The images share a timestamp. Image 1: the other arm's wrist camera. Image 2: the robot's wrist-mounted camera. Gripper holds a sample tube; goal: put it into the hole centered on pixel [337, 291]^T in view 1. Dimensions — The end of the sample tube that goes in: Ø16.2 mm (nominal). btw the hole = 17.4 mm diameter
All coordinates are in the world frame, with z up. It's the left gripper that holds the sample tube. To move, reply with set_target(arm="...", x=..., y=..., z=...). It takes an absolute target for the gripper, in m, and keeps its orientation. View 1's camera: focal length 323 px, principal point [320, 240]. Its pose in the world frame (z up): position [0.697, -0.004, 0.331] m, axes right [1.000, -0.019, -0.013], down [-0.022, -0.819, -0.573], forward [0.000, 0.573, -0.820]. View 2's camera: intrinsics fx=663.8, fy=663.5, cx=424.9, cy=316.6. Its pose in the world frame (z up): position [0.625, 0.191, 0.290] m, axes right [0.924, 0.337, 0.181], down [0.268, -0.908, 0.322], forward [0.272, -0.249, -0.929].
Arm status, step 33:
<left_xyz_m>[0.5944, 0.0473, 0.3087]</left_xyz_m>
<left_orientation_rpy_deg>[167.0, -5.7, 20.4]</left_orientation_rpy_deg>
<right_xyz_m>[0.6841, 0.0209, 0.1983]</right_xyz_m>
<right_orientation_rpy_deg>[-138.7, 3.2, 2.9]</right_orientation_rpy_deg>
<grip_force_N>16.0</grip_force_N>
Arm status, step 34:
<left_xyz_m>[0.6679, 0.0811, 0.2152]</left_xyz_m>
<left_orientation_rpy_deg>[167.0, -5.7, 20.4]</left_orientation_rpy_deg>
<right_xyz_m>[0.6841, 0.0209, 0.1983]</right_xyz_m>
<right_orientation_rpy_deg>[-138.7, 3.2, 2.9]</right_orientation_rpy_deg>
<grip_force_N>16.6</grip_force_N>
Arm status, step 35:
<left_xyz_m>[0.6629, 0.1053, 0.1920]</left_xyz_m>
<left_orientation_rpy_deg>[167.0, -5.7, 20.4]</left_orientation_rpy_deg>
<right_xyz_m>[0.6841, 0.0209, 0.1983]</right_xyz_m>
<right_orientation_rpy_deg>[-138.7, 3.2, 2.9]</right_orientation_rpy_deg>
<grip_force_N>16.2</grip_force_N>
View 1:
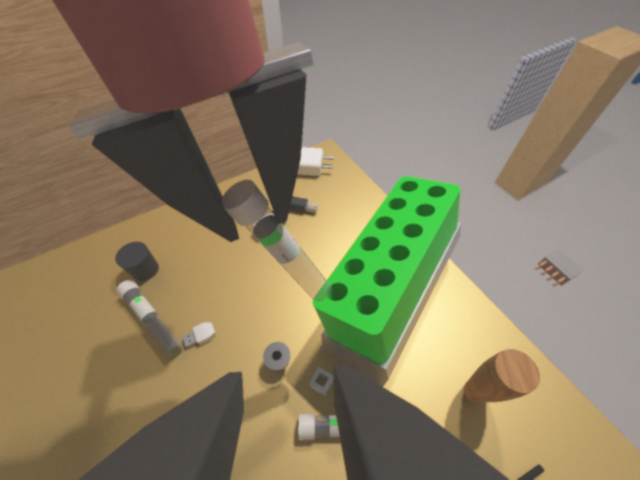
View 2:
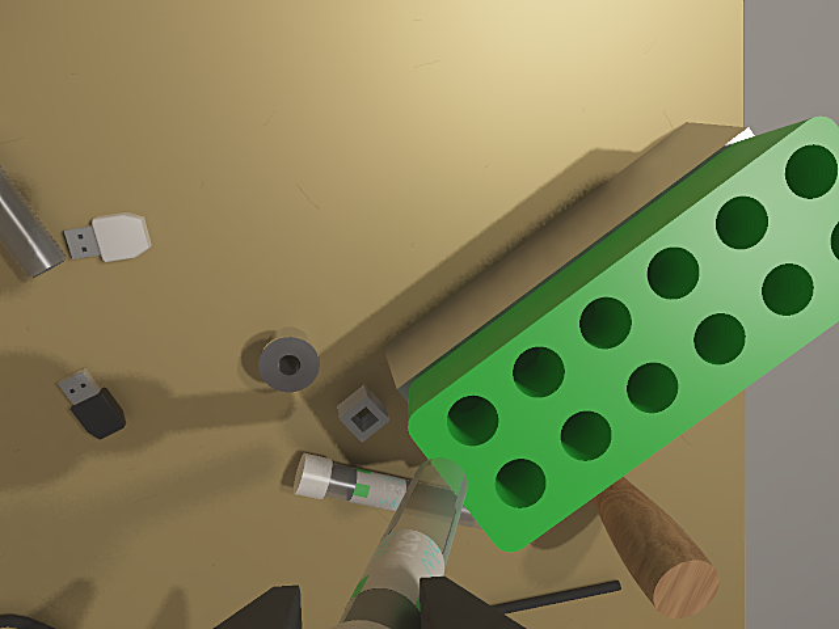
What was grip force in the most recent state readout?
16.2 N

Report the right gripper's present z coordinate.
0.1983
